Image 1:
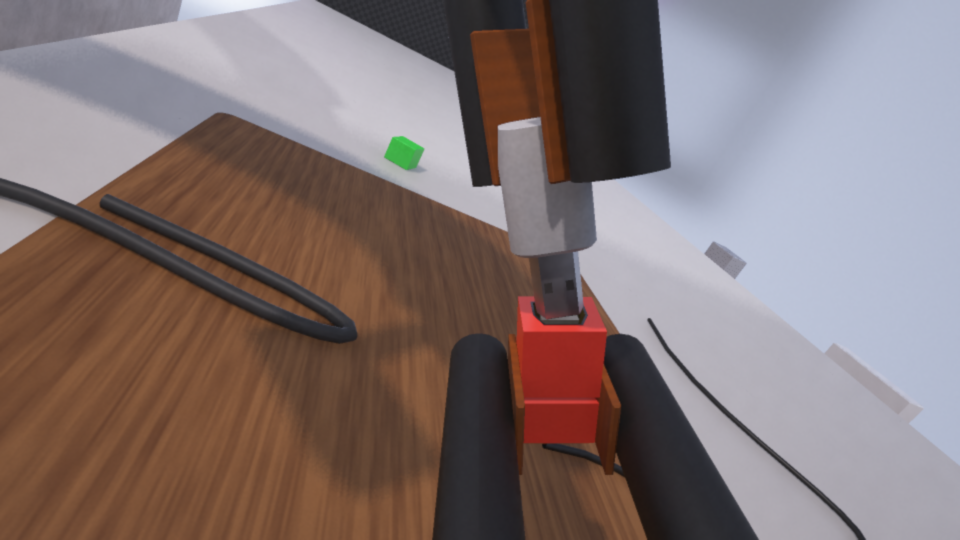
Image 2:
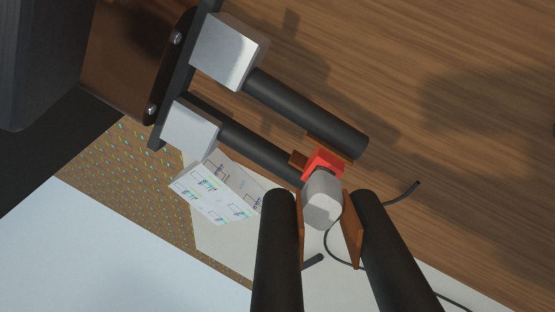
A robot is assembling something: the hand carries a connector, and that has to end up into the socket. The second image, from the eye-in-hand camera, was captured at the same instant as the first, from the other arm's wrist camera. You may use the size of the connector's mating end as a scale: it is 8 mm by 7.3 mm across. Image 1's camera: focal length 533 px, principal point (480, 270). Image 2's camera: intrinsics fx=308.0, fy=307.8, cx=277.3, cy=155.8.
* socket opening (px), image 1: (559, 312)
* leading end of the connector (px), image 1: (559, 308)
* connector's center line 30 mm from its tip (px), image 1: (539, 132)
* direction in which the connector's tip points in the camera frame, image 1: [0.16, 0.92, 0.35]
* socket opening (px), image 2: (321, 176)
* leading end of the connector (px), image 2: (321, 176)
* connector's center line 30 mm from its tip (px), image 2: (321, 210)
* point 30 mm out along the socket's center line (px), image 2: (310, 217)
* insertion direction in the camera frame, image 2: [0.25, -0.40, 0.88]
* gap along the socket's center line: 1 mm
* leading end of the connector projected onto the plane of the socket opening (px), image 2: (321, 176)
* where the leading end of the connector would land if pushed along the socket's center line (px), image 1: (559, 312)
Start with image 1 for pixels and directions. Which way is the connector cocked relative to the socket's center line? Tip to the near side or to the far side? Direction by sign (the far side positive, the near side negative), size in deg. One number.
-1
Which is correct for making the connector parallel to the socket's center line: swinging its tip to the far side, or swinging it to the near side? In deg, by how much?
far side, 1°
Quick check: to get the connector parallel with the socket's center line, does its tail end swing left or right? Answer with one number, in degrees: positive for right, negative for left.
10
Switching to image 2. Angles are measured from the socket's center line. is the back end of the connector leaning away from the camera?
no
